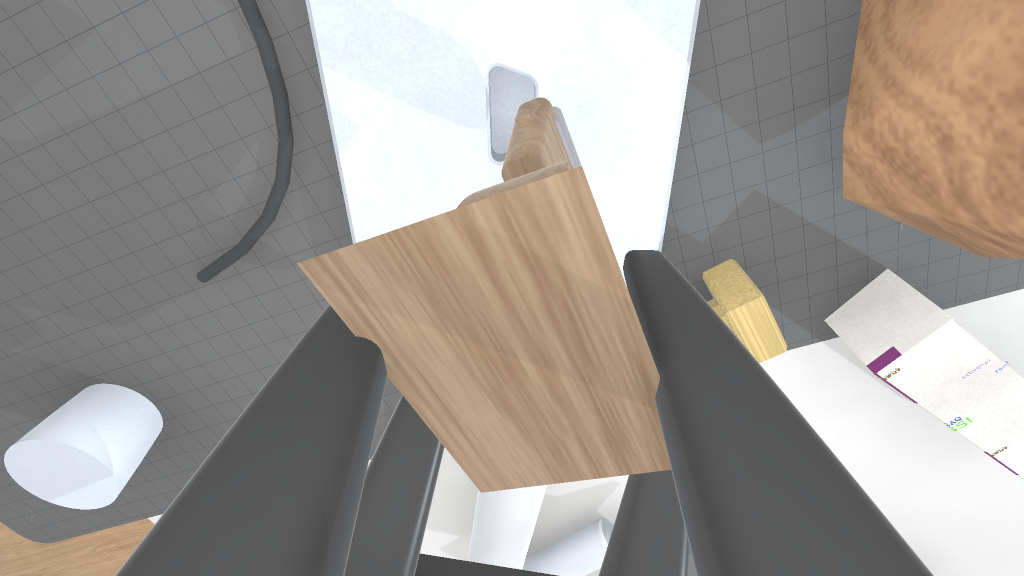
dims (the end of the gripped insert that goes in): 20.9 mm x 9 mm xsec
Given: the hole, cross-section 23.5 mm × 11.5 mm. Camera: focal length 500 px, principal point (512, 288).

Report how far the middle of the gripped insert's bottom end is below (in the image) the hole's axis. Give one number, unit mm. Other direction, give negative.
+2.9
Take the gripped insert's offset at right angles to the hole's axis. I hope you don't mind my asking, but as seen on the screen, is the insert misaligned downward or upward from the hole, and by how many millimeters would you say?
Downward, 2.9 mm
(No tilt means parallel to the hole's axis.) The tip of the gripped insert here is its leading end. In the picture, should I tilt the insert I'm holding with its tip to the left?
Yes
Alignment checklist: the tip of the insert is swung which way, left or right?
right
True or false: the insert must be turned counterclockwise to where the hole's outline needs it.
False
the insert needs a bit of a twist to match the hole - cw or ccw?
cw
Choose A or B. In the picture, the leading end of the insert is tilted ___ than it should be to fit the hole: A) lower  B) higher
B
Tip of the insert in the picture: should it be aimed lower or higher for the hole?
lower
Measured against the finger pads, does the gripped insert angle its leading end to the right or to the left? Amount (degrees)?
right, 7°
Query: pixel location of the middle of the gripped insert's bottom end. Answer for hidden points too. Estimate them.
(553, 139)
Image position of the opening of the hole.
(512, 116)
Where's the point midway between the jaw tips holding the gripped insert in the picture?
(516, 263)
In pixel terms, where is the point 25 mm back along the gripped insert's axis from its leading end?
(546, 188)
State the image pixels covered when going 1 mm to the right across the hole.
4.0
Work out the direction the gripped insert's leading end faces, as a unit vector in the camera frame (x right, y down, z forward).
[0.12, -0.61, 0.78]
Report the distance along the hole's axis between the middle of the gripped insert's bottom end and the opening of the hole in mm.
Hard to tell from nearly end-on: about 8 to 22 mm. A side view would settle it.
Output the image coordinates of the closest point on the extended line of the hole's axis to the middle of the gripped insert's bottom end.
(512, 127)
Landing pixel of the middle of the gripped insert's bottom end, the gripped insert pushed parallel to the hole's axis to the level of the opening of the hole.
(550, 128)
